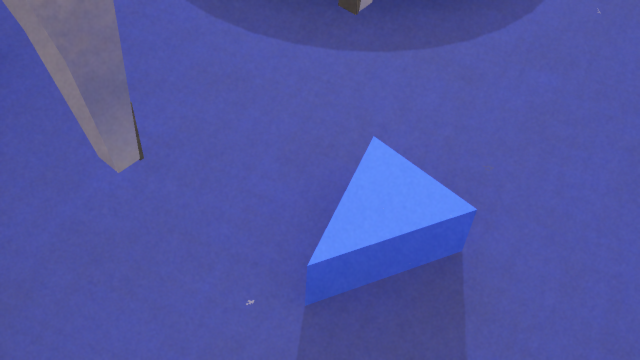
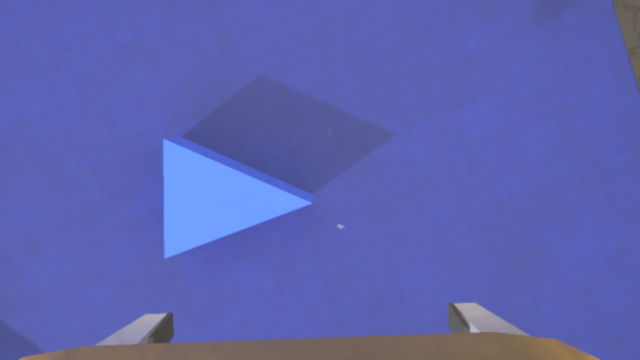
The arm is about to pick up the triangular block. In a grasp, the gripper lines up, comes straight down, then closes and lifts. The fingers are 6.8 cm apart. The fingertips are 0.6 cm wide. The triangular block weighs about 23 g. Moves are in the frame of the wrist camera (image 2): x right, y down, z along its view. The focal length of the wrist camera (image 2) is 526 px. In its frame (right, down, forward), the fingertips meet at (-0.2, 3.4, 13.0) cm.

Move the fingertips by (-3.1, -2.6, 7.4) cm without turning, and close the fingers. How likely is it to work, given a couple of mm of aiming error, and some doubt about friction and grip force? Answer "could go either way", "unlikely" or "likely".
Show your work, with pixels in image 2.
Open fingertips: (146, 203) and (321, 197)
Their height above the table: 0.6 cm
Way in: clear.
The fingers overlap it by 1.7 cm from their tips.
Width at the pads: 5.2 cm
Once gripped, the pads press on it head-on.
Weight: about 23 g
Center of mass: (219, 196), 1.4 cm horizontally from the middle of where it's gripped
The pads can hold that.
Answer: likely

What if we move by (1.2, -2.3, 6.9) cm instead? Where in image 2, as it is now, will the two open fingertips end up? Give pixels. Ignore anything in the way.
(256, 212) and (435, 206)

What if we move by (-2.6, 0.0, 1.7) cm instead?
(96, 307) and (339, 299)

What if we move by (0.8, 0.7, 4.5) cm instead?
(234, 306) and (438, 299)

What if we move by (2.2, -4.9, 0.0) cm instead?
(261, 125) and (536, 115)

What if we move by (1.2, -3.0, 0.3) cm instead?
(223, 202) and (491, 192)
